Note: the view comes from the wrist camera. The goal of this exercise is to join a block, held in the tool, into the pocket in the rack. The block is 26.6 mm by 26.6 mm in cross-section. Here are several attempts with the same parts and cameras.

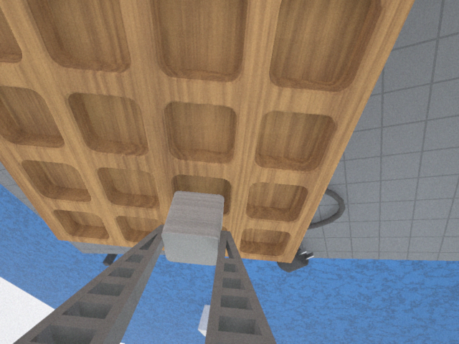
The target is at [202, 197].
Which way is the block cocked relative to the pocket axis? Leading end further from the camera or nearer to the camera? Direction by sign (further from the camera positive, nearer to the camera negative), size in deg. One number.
0
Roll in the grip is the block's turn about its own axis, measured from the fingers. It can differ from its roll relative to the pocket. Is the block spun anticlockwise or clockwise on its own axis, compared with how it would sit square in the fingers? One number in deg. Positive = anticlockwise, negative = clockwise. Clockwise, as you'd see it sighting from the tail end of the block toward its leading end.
0
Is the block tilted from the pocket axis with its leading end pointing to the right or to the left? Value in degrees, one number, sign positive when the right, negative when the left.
0
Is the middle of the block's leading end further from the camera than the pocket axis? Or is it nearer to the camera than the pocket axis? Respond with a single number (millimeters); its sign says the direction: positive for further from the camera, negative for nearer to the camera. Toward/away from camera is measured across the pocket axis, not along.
0
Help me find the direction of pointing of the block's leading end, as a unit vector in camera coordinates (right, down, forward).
[0.07, -0.67, 0.74]

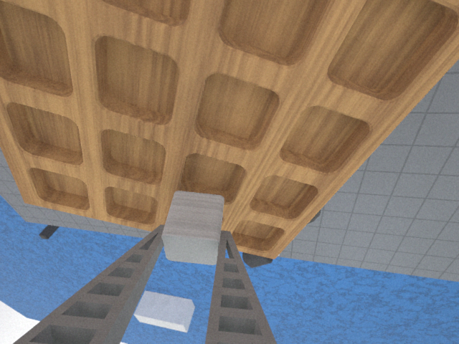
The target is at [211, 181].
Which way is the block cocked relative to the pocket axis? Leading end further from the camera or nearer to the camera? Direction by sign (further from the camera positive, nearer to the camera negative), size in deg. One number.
-2
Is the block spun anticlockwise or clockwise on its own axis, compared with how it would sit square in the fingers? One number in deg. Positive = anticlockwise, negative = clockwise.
-1
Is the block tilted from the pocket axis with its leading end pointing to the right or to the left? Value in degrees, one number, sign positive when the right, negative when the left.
0
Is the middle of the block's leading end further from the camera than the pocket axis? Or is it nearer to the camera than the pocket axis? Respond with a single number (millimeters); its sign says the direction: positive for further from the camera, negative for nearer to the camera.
+12
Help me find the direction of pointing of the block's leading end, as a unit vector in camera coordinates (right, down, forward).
[0.08, -0.71, 0.70]

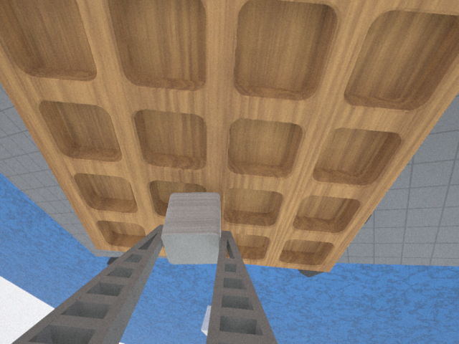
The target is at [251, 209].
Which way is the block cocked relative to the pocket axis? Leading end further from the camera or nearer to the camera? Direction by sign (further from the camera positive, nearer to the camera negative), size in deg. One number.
+2
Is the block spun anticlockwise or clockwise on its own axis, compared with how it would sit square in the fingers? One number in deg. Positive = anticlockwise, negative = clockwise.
+4
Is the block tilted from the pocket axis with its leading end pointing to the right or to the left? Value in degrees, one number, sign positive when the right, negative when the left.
-5
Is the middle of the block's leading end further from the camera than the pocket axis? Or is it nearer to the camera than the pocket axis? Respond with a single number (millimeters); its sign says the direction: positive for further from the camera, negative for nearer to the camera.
-3
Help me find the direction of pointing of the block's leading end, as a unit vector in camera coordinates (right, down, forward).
[-0.01, -0.66, 0.75]

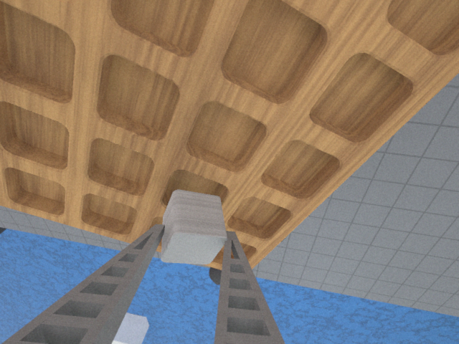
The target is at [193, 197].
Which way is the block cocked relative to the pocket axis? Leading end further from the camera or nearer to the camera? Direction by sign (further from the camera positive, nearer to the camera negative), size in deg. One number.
-2
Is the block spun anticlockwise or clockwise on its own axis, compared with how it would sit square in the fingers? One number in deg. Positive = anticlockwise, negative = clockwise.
-20
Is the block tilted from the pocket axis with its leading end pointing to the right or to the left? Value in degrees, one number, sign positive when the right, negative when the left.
-13
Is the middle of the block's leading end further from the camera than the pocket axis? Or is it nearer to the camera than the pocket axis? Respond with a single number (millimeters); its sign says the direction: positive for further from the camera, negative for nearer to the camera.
+1
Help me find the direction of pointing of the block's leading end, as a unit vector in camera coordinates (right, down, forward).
[-0.16, -0.69, 0.71]

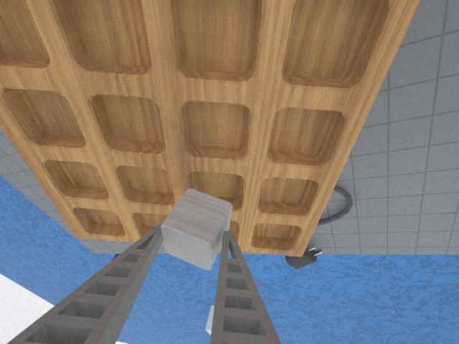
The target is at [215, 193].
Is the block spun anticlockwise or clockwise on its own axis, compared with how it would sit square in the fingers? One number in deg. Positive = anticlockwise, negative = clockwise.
-2
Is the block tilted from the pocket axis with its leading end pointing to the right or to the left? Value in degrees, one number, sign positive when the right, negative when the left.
+17
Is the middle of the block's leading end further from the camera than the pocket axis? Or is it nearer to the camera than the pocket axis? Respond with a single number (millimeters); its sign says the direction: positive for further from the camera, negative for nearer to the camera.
-2
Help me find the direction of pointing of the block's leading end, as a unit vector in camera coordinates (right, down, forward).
[0.36, -0.62, 0.70]

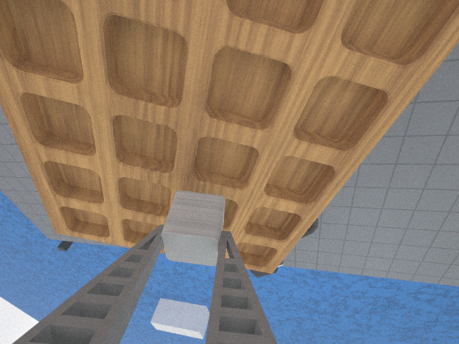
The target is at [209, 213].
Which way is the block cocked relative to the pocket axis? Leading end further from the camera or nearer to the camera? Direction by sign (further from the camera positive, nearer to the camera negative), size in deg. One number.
-1
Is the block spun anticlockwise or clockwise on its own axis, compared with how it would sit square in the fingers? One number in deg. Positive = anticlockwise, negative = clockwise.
0
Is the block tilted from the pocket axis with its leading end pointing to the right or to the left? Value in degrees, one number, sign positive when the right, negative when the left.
+2
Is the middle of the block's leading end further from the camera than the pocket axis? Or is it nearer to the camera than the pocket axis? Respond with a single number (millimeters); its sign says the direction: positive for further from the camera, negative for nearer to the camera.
-21
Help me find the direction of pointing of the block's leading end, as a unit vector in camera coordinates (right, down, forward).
[0.11, -0.68, 0.72]

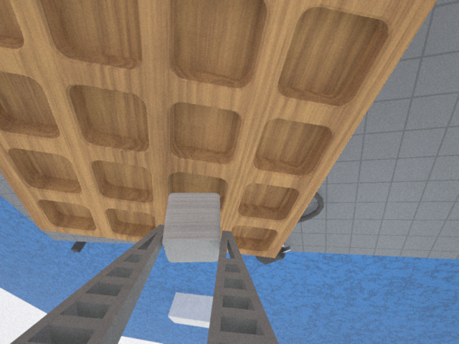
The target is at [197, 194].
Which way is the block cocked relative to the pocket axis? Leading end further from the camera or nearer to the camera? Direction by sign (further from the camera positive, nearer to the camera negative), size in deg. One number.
-4
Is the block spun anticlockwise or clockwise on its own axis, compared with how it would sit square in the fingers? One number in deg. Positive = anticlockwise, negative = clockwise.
0
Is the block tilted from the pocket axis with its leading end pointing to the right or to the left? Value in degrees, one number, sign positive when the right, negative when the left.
-6
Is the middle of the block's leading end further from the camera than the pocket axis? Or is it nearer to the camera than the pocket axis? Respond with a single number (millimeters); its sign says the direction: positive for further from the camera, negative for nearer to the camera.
-3
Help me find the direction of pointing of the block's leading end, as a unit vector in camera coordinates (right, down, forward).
[-0.04, -0.76, 0.65]
